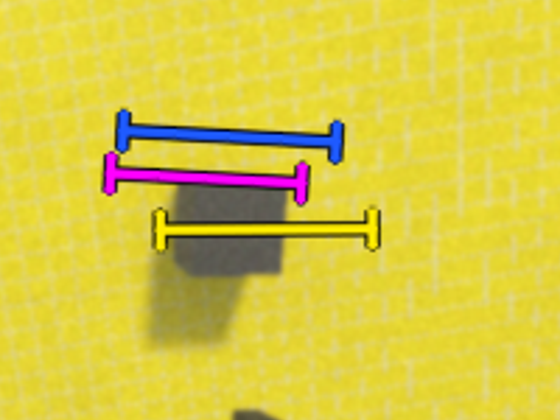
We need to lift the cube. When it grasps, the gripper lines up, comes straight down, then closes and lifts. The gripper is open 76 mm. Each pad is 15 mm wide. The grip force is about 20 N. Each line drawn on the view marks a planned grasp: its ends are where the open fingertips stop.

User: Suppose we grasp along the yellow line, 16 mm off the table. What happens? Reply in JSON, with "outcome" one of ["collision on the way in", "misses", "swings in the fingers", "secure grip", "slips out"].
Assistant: {"outcome": "secure grip"}
